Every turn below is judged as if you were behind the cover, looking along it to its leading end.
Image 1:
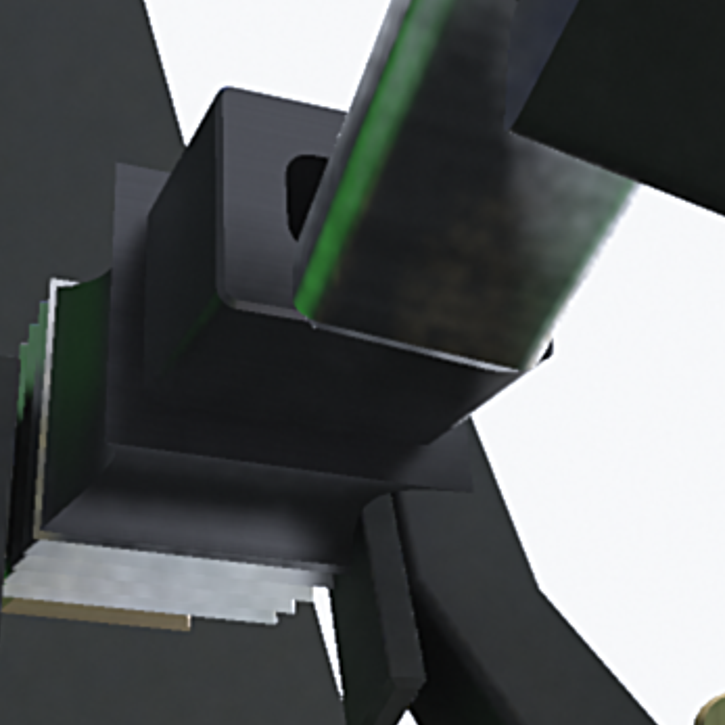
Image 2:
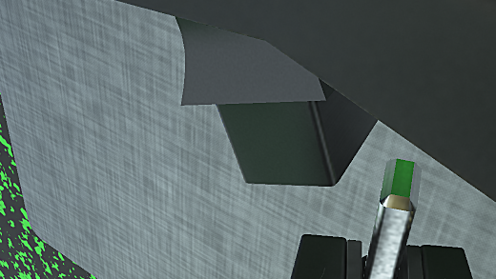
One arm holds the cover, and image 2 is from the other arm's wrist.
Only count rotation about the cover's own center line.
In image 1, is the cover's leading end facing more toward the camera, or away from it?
Toward
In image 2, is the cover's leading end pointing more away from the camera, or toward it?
Away
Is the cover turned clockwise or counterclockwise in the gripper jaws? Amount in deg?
0°
